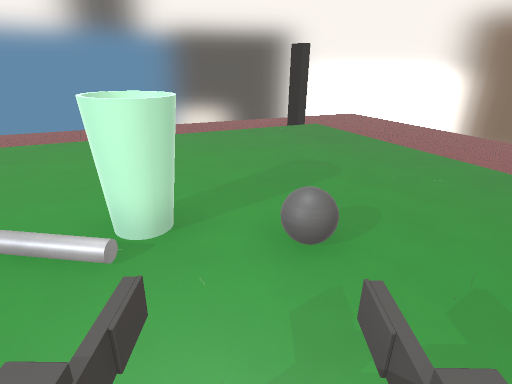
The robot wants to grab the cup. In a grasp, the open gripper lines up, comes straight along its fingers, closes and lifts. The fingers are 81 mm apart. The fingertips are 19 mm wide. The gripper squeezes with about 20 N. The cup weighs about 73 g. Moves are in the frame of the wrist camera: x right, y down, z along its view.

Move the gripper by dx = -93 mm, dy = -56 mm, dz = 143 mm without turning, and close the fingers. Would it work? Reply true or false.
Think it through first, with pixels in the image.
Open fingertips: [93, 171] and [191, 173]
Their height above the table: 53 mm
Way in: clear.
The fingers overlap it by 25 mm from their tips.
Width at the pads: 59 mm
Once gripped, the pads press on it about 20° from head-on.
Weight: about 73 g
Center of mass: [137, 166]
The pads can hold that.
Answer: true
